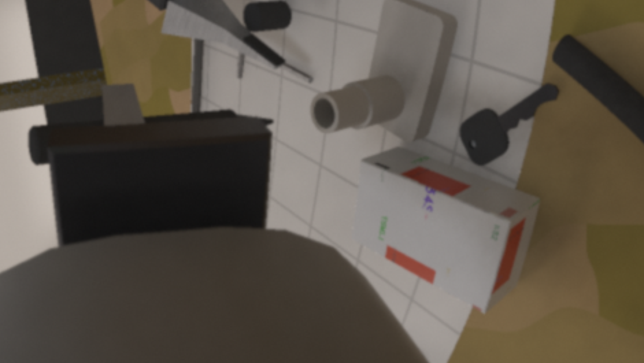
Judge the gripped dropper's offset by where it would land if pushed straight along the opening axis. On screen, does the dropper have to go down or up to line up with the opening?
Down
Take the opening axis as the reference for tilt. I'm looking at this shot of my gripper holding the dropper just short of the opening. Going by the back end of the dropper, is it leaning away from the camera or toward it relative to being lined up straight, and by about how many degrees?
Toward the camera, 2°
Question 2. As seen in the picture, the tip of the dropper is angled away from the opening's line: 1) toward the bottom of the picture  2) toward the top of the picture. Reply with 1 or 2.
1
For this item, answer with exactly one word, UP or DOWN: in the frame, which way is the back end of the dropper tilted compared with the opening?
UP
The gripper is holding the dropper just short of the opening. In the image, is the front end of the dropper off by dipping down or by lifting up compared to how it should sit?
down
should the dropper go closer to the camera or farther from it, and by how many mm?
farther from the camera, 2.5 mm
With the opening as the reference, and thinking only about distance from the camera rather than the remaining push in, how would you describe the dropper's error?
Closer to the camera than the target
